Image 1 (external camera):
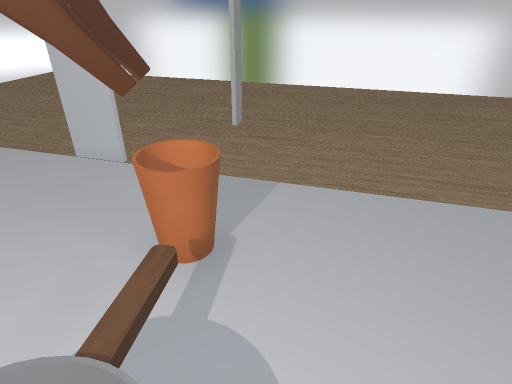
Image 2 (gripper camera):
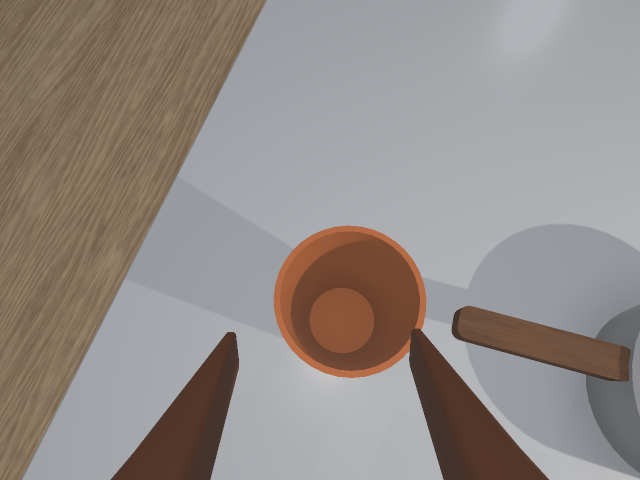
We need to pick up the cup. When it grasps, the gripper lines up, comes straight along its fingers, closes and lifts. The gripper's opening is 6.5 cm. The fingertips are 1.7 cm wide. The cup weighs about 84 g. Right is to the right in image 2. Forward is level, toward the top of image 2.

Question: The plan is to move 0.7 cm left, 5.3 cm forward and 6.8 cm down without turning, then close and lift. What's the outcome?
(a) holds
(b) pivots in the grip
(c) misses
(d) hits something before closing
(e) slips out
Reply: a
